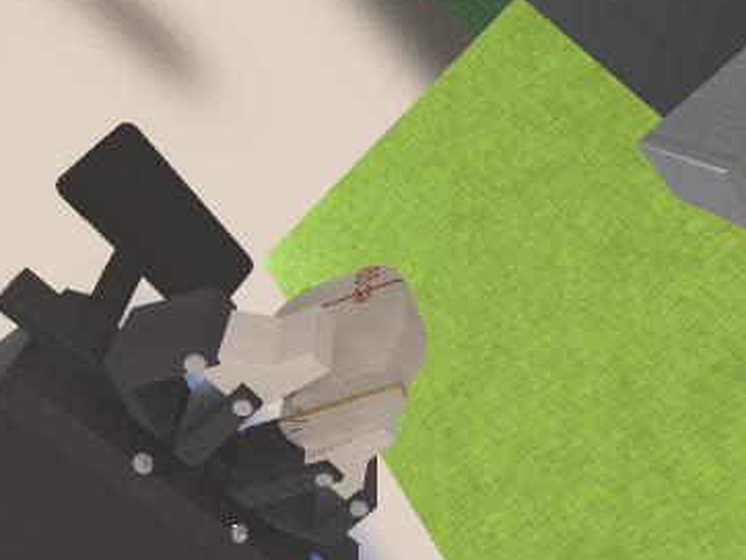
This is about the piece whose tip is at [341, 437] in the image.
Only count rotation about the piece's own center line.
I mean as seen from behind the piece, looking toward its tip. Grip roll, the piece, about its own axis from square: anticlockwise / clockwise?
Anticlockwise

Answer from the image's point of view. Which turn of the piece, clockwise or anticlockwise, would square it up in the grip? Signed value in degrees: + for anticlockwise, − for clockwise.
14

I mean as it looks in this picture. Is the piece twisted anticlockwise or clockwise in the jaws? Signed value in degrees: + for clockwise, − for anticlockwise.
14

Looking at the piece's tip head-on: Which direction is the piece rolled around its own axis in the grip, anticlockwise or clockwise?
Clockwise
